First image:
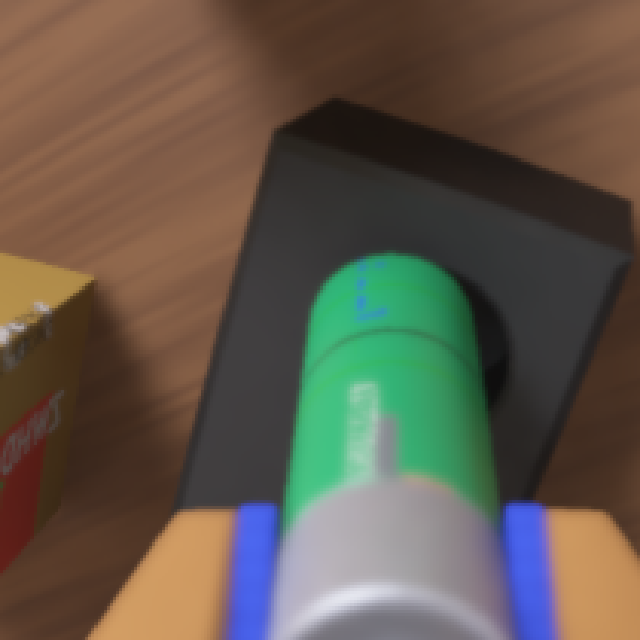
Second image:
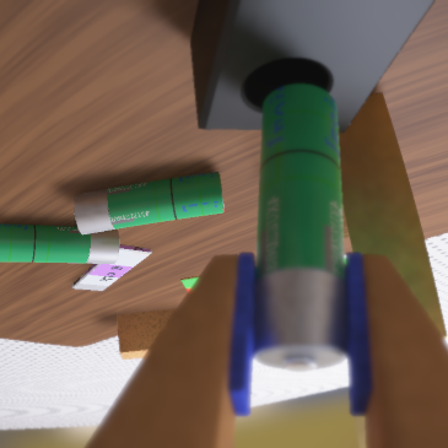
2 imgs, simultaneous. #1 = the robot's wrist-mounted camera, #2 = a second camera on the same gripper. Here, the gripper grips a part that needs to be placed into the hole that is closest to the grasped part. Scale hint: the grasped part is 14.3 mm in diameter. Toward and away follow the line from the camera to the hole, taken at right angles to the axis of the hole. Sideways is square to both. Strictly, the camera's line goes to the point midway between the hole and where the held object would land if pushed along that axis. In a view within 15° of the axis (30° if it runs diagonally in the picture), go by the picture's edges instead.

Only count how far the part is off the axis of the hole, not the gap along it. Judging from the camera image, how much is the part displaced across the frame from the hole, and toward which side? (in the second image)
1.5 mm toward the right

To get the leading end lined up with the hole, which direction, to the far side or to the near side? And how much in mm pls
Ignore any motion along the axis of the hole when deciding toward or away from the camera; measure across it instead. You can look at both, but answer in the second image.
3.7 mm to the near side

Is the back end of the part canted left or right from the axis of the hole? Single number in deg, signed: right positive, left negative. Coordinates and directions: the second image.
-9

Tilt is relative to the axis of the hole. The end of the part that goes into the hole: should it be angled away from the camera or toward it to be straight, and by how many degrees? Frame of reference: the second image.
Toward the camera, 8°
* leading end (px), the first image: (391, 328)
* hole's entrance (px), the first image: (417, 357)
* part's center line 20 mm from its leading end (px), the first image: (391, 436)
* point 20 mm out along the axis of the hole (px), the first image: (379, 438)
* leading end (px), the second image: (299, 108)
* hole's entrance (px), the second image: (287, 88)
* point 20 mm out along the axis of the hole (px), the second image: (305, 176)
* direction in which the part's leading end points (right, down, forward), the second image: [0.01, -0.95, 0.31]
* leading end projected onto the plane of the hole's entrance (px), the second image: (297, 97)
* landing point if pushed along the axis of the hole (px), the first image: (396, 319)

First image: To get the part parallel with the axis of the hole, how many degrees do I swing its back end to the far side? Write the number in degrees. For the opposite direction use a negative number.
-2

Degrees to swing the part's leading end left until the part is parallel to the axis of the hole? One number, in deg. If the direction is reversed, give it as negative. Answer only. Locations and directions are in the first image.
-12

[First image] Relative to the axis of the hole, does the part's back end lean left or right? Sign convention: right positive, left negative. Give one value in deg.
12
